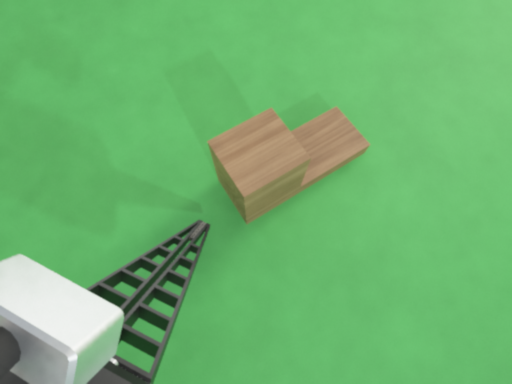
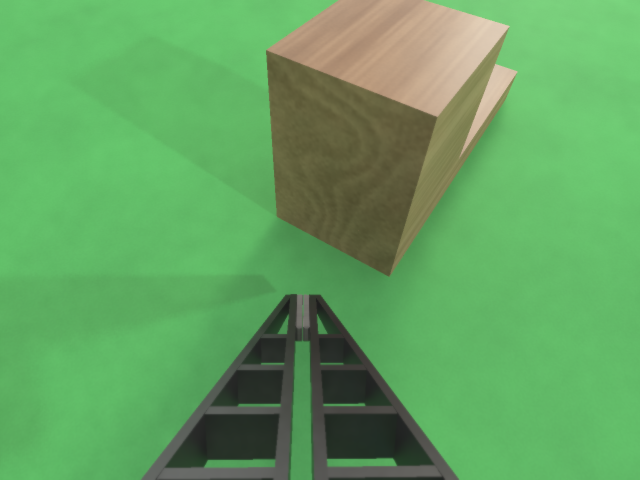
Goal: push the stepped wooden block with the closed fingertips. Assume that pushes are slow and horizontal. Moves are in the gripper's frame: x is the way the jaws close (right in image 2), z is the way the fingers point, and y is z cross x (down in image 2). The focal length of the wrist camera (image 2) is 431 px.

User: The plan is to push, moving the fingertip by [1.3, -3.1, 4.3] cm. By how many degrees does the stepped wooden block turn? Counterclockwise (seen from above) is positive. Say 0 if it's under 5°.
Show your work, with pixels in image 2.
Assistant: The push goes from [303, 300] to [337, 186].
In image 2, it goes mostly up.
The center of mass is at [395, 125]. Projected to the push's height, it's at [388, 158].
The push's line passes left of the center of mass.
Pushing up, left of the center of mass, turns it clockwise.
Answer: -6
